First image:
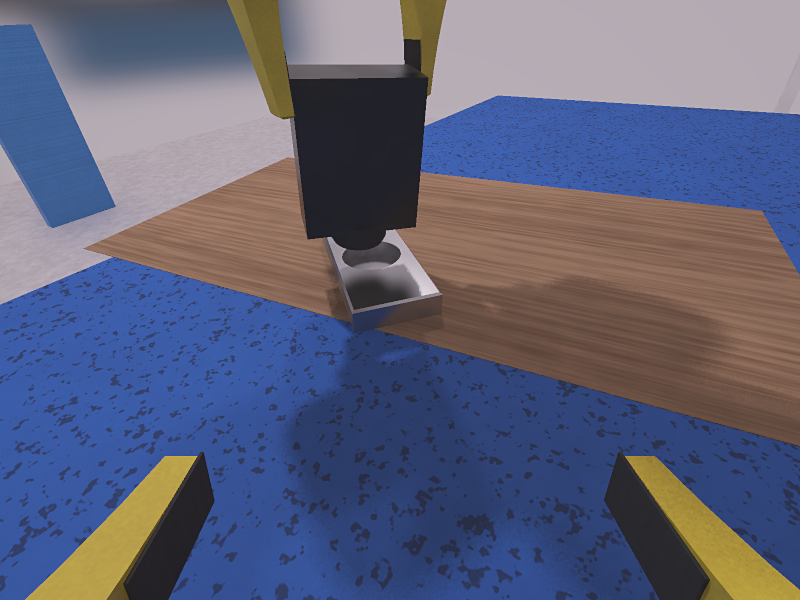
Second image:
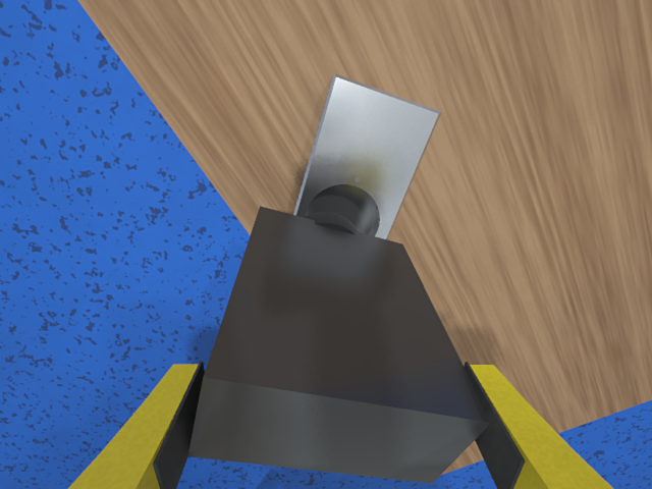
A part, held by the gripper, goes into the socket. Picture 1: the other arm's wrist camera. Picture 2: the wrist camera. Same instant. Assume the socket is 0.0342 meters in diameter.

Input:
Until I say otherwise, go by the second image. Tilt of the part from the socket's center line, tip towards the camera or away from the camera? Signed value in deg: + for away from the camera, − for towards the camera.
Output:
-7

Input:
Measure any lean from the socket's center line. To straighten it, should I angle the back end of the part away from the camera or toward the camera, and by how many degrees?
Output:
Toward the camera, 7 degrees

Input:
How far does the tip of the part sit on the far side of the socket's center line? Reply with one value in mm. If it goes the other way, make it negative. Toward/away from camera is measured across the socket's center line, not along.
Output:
2.2

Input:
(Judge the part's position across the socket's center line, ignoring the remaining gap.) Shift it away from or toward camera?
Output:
Toward

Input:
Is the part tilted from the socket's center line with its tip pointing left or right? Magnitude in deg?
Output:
left, 1°

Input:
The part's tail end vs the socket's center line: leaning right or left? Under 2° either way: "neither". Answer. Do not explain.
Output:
neither

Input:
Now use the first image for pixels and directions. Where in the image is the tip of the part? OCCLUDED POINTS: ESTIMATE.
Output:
[358, 236]

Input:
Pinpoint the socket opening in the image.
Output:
[371, 254]

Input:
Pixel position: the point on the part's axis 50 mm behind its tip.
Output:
[356, 143]

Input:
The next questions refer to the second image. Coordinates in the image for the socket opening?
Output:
[342, 221]

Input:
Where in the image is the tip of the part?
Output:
[323, 241]

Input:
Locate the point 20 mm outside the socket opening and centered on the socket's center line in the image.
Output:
[346, 238]

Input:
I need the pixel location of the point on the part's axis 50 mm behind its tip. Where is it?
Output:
[329, 329]

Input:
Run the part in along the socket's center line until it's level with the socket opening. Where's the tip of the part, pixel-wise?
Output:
[322, 228]

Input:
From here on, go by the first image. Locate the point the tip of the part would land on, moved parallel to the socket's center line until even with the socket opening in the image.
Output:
[360, 261]
